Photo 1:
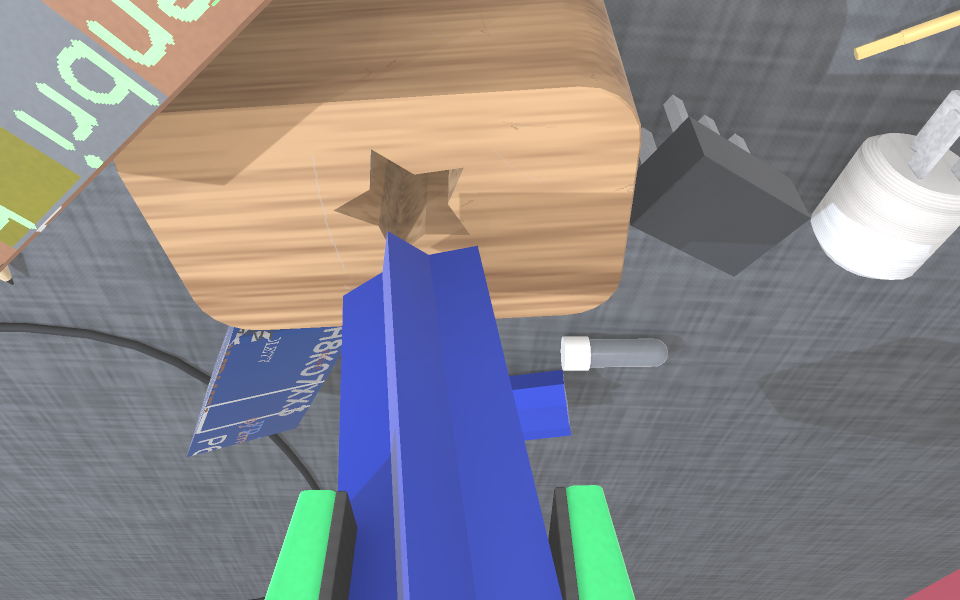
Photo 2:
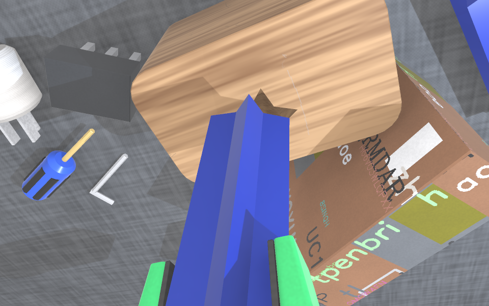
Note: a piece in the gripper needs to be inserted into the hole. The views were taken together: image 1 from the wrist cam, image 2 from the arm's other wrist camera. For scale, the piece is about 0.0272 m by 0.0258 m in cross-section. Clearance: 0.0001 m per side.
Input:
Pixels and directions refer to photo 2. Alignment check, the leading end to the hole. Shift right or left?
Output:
Right
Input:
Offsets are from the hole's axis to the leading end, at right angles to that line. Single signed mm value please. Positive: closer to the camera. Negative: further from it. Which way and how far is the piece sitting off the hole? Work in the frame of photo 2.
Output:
7.0
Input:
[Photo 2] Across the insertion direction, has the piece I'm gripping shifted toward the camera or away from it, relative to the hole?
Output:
It has shifted toward the camera.
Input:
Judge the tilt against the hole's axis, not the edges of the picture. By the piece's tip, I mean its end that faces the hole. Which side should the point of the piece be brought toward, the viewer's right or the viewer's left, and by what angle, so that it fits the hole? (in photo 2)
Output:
The viewer's left, 4°
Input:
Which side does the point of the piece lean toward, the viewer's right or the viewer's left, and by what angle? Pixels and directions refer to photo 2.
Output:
The viewer's right, 4°
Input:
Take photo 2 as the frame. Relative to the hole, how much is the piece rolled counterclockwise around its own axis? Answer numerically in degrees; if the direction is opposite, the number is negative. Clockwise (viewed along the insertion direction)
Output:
-3
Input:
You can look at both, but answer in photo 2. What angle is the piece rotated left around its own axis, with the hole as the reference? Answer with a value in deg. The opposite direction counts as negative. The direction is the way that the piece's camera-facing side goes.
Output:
-3
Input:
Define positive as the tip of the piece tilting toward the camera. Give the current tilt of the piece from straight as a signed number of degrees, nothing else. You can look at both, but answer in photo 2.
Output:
11
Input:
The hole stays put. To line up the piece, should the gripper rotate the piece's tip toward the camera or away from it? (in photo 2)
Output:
Rotate the tip 11° away from the camera.
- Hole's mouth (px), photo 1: (407, 206)
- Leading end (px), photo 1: (418, 287)
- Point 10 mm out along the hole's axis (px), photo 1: (403, 242)
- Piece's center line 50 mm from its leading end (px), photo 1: (445, 522)
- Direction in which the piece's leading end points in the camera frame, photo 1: [-0.14, -0.64, 0.76]
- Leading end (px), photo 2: (250, 126)
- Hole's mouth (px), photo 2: (262, 121)
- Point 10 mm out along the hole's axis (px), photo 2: (263, 135)
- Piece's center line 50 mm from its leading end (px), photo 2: (234, 261)
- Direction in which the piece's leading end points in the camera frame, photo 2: [0.09, -0.74, 0.66]
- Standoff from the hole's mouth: 14.1 mm
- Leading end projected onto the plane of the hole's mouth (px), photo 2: (250, 106)
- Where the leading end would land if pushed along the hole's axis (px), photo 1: (422, 236)
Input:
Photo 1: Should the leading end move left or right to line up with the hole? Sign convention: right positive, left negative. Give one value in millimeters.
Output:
-3.4
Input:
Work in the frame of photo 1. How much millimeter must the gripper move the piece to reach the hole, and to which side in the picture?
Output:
3.4 mm to the left
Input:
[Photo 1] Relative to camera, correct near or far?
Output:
Near
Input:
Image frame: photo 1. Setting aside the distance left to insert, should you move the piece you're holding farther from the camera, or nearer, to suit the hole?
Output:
Nearer
